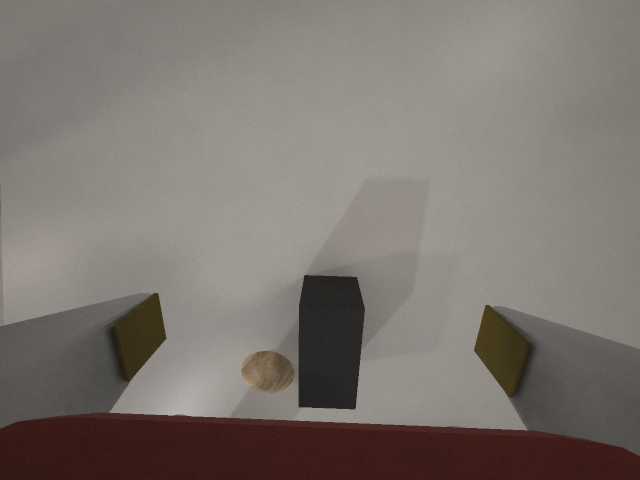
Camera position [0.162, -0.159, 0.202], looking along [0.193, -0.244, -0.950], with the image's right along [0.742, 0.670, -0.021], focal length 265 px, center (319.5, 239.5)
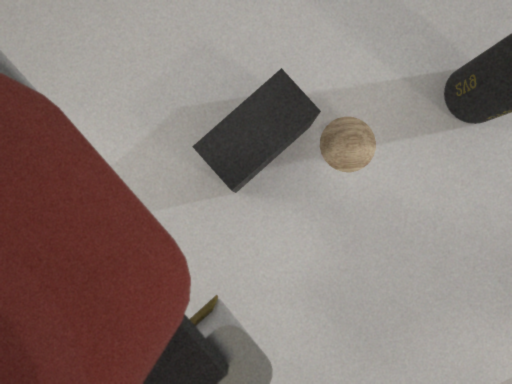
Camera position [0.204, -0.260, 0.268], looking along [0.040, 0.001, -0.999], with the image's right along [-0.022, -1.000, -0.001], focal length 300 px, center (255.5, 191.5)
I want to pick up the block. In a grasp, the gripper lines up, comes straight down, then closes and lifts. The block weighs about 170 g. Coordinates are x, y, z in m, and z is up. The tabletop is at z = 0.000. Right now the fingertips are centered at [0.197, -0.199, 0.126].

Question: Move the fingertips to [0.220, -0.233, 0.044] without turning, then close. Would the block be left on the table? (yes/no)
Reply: no

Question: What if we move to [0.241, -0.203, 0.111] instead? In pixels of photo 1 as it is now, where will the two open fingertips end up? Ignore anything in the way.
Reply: [269, 361] and [519, 371]

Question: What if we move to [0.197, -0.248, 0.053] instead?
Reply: [189, 298] and [353, 304]

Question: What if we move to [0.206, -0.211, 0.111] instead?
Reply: [189, 327] and [451, 337]

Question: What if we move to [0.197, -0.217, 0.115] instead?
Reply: [155, 328] and [427, 338]

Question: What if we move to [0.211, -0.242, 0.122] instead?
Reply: [142, 397] and [408, 408]

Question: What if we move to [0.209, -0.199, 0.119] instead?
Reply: [203, 325] and [490, 337]

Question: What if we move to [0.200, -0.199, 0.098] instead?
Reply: [207, 283] and [448, 292]
